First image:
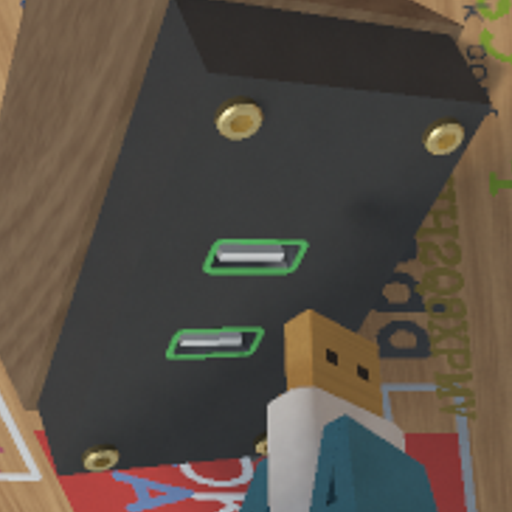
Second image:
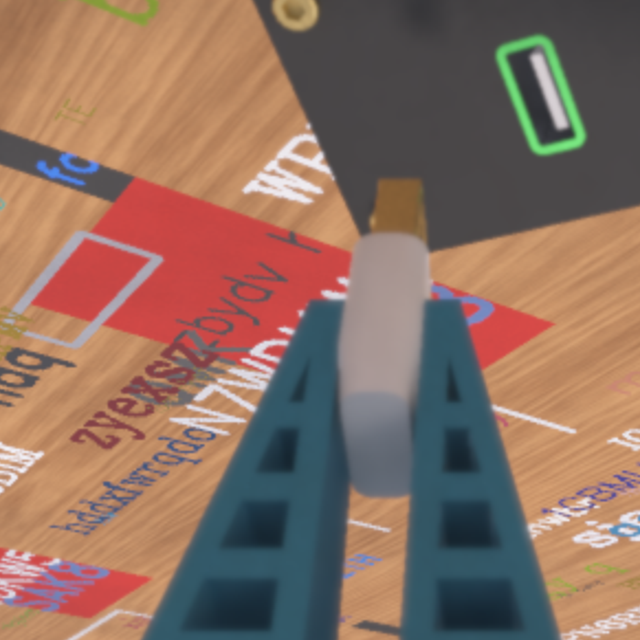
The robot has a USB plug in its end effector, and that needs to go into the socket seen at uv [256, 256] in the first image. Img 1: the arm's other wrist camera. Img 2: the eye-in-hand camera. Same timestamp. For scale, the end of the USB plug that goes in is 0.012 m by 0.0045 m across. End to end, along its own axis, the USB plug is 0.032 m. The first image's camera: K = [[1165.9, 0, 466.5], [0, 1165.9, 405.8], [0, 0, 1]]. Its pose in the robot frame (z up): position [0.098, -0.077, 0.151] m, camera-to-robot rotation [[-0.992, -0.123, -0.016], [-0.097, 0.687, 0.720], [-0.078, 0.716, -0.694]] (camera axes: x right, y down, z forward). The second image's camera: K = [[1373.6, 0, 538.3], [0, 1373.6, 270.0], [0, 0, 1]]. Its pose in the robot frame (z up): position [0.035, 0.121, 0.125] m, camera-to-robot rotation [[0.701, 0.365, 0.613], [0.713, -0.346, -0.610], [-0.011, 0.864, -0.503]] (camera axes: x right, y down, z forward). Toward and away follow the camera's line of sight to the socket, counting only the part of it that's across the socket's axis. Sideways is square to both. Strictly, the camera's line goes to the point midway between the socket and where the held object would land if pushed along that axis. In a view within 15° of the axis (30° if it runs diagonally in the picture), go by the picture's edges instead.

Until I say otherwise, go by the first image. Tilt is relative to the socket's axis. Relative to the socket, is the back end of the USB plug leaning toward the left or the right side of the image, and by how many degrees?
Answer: Toward the left side, 17.0 degrees
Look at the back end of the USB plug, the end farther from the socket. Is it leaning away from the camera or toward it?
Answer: Toward it
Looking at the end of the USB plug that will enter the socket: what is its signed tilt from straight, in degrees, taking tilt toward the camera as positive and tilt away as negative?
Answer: -2.9°
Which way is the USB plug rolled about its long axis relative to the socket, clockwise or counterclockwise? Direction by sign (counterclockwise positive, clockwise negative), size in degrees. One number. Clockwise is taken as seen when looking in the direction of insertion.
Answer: -21.6
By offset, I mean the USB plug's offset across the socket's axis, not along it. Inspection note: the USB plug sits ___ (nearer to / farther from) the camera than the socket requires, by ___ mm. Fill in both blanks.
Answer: Nearer to, 10.2 mm
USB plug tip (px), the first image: (332, 333)
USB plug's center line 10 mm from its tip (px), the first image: (336, 403)
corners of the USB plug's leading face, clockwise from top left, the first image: (283, 323), (309, 307), (378, 344), (353, 359)
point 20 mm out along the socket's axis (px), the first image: (304, 369)
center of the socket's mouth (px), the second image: (541, 96)
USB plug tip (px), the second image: (404, 220)
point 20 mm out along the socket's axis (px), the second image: (500, 169)
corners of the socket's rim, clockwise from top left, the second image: (503, 53), (542, 42), (578, 138), (539, 147)
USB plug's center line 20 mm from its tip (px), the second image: (389, 354)
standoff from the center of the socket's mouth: 23.3 mm
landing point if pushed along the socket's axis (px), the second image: (461, 131)
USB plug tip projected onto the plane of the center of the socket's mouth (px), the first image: (271, 198)
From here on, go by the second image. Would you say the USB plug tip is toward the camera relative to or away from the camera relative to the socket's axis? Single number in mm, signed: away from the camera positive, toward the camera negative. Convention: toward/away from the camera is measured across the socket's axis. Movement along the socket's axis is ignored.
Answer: 9.7
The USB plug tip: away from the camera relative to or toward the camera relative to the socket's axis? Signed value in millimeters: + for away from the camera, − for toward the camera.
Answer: 9.7
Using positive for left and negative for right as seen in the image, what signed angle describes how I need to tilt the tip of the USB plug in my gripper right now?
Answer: -16.6°
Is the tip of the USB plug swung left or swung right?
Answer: It's swung left.
